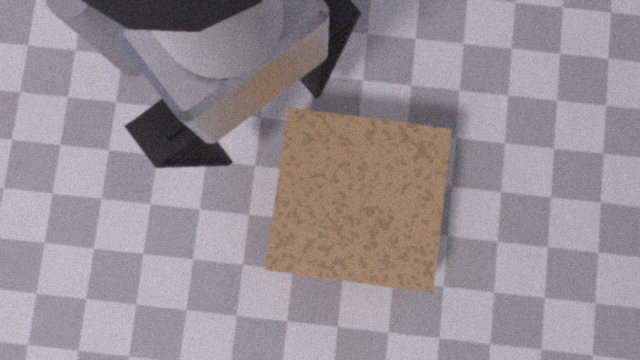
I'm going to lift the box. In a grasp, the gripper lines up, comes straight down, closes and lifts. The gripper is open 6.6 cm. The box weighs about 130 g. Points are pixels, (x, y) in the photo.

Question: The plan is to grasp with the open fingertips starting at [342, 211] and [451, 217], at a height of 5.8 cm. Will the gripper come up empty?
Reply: Yes.
